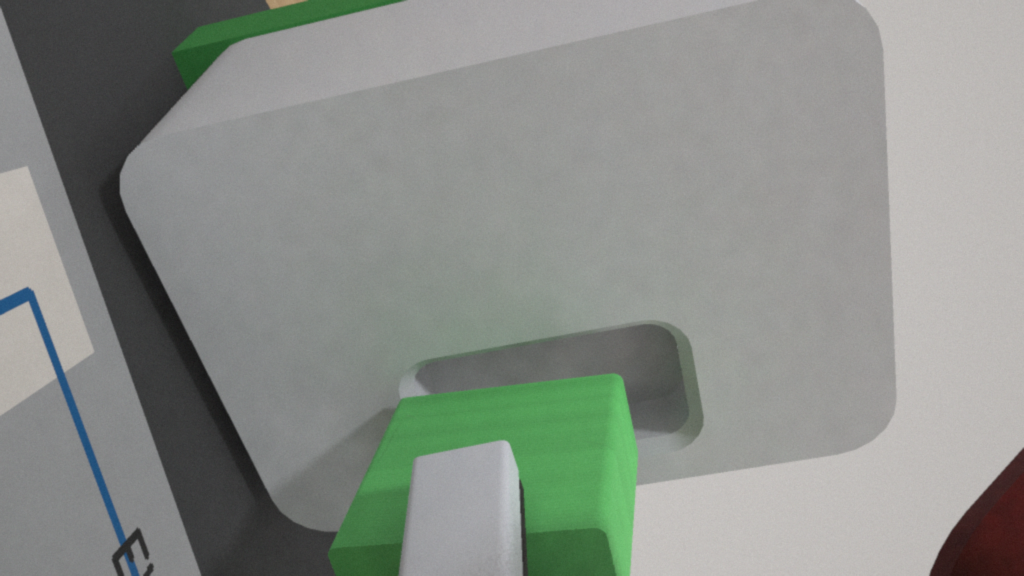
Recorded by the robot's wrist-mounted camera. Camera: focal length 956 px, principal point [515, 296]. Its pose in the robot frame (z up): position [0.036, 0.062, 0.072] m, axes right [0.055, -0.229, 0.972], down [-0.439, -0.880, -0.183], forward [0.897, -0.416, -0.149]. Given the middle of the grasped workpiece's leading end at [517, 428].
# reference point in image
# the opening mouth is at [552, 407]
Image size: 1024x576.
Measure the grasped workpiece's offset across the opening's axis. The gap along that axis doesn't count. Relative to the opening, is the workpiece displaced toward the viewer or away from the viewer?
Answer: Away from the viewer
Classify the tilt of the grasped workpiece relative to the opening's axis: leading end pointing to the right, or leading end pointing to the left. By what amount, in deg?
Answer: Right, 7 degrees
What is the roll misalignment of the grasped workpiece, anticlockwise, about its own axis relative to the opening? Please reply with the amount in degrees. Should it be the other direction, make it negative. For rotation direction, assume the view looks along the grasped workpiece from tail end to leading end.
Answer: 0
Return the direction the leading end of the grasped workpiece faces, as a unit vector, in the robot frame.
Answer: [0.99, 0.00, 0.10]
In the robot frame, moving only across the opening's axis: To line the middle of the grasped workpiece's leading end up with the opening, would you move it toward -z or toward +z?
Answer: +z
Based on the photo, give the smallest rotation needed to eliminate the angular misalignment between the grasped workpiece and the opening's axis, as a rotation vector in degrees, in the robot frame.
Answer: [-1, 6, 6]
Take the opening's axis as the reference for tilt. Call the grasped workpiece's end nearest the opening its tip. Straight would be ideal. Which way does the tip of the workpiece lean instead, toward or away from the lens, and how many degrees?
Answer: Away from the lens, 5°
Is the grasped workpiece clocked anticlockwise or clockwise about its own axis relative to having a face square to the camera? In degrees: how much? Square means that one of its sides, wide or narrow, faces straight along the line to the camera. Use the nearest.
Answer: Anticlockwise, 25 degrees
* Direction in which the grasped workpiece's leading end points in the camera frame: [0.15, -0.45, 0.88]
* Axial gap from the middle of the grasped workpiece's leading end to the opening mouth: 4.0 mm
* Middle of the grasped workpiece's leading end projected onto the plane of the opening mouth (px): [518, 411]
